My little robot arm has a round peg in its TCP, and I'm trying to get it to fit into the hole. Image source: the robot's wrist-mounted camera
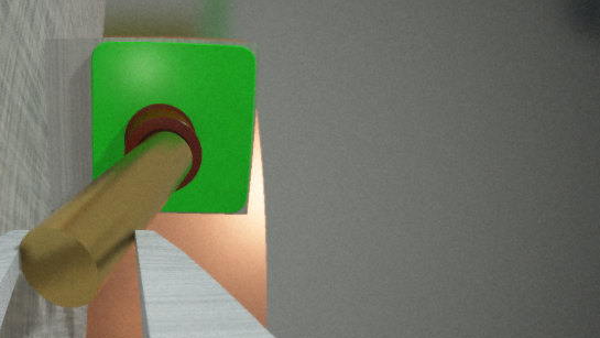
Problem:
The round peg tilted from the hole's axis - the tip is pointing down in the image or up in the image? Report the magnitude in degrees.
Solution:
5° up
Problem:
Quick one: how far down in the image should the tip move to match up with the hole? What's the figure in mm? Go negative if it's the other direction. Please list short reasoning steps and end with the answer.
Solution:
Tip at (166, 157), hole at (163, 155)
Gap along the axis ≈ 15.1 mm
Pushed straight in, it lands at (164, 150)
Its miss has a component of 5.1 px up in the image
Scale that way ≈ 1.95 px/mm
Offset = 5.1 / 1.95 = 2.6 mm
Answer: 2.6
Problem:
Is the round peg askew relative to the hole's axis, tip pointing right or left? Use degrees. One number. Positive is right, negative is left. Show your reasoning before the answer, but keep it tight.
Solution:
Tip at (166, 157)
50 mm back along its center line: (127, 197)
If it were straight, that would be at (172, 188)
The difference has a component of 45.0 px left
At about 2.78 px/mm, that's 45.0 / 2.78 = 16.2 mm
Its tail end leans asin(16.2 / 50) = 19° that way, so its tip points right
Answer: 19
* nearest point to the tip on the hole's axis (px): (164, 162)
